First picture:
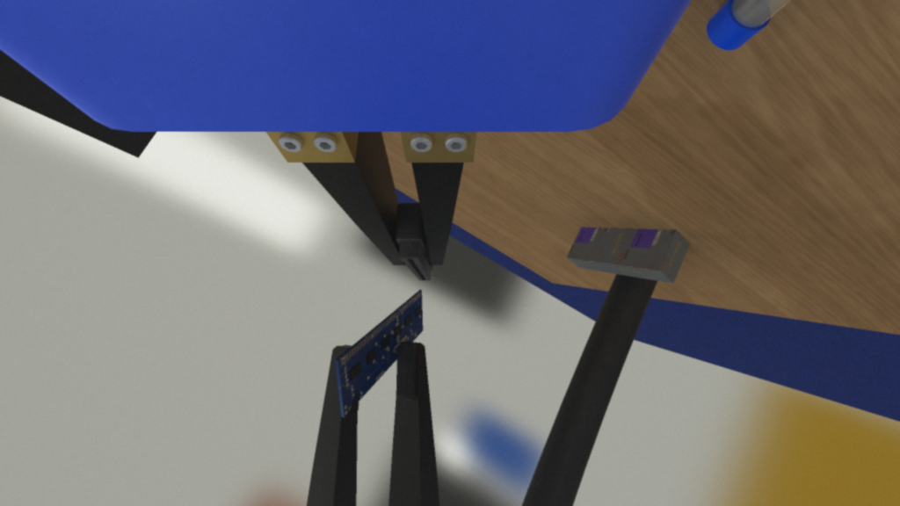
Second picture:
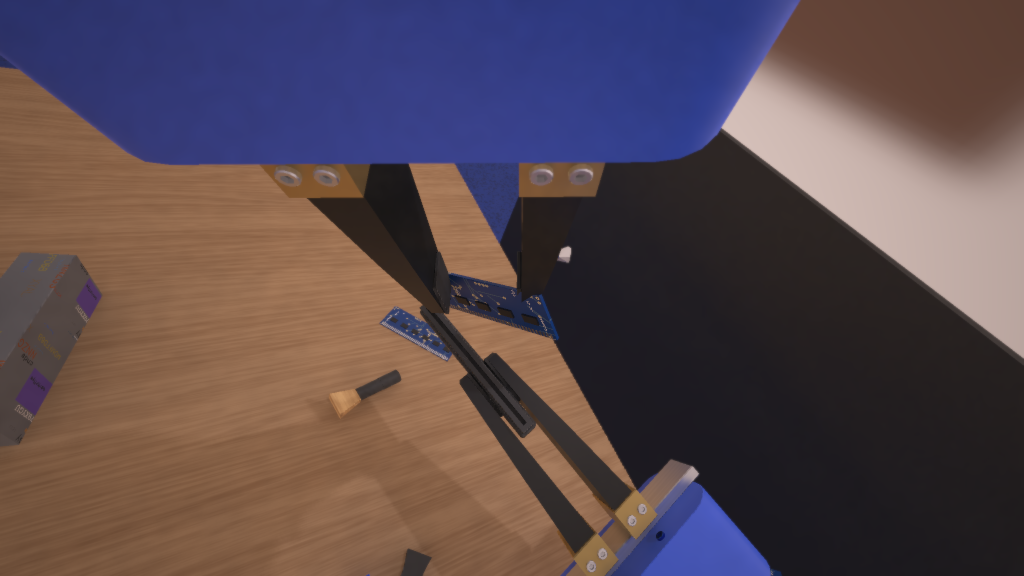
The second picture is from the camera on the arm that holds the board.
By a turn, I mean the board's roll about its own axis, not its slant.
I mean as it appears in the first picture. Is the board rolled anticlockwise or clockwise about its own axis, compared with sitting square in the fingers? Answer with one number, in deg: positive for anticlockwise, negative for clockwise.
31
